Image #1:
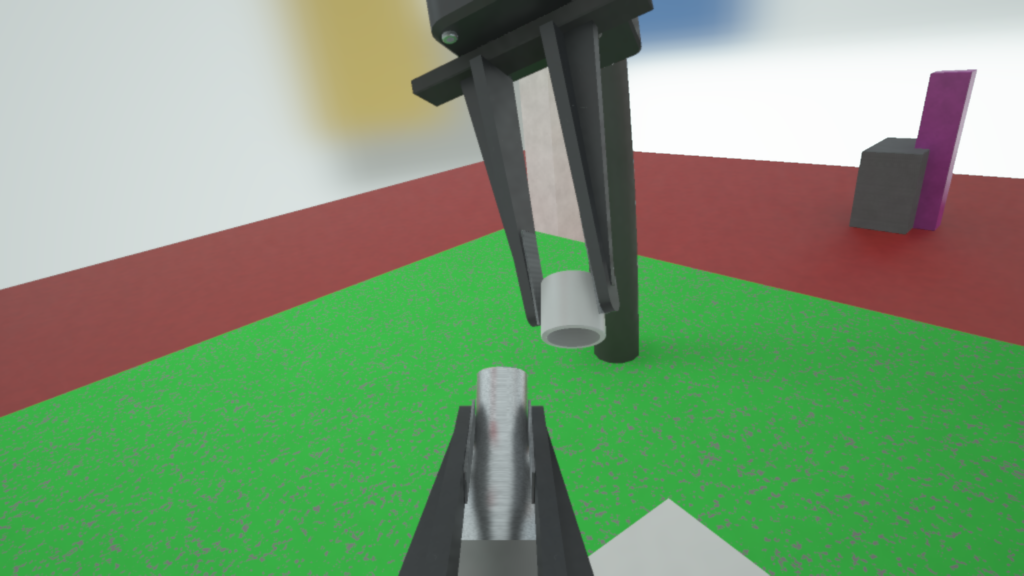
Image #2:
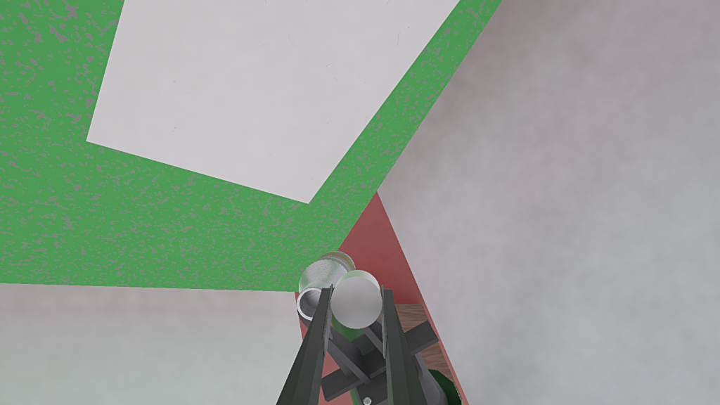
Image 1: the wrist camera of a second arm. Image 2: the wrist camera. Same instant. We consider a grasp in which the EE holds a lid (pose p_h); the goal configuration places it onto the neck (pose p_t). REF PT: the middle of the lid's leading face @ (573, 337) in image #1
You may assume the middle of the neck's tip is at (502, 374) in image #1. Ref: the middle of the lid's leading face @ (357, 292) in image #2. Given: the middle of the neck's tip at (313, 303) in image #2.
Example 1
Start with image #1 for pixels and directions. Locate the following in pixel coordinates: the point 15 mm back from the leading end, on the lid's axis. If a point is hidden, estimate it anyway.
(571, 294)
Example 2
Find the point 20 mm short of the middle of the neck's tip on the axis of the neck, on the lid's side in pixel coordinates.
(502, 315)
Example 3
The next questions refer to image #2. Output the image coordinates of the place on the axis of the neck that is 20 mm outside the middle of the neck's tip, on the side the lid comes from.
(305, 315)
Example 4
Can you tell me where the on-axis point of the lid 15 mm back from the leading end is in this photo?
(356, 300)
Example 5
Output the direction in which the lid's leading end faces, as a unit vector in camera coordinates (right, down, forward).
[0.01, 0.04, 1.00]
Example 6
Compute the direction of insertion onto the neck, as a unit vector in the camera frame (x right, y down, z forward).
[0.04, 0.04, 1.00]
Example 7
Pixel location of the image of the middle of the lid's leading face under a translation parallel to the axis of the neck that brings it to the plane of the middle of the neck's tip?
(358, 288)
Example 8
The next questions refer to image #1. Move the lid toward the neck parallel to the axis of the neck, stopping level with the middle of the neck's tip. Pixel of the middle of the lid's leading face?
(575, 370)
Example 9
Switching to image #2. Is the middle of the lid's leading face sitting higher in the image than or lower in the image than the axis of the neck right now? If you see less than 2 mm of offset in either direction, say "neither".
higher
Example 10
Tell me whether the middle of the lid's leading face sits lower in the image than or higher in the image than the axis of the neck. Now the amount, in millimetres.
higher, 7 mm
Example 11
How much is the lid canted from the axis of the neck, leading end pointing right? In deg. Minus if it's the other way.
-1
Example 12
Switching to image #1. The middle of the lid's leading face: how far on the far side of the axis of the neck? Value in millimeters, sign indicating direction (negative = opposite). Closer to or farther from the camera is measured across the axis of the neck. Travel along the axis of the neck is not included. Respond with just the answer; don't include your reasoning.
-3
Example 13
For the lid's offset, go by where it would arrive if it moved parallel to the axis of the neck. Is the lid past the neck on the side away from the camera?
No
